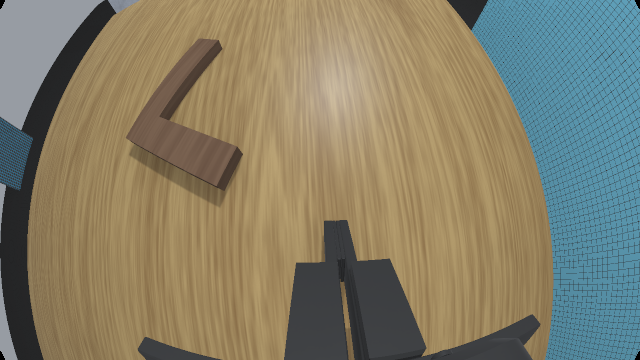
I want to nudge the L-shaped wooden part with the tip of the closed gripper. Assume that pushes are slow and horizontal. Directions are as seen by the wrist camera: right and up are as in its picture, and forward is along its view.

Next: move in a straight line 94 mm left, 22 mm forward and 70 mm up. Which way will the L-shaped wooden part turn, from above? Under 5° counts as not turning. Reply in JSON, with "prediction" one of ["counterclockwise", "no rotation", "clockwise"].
{"prediction": "no rotation"}

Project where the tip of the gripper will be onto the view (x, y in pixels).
[200, 120]
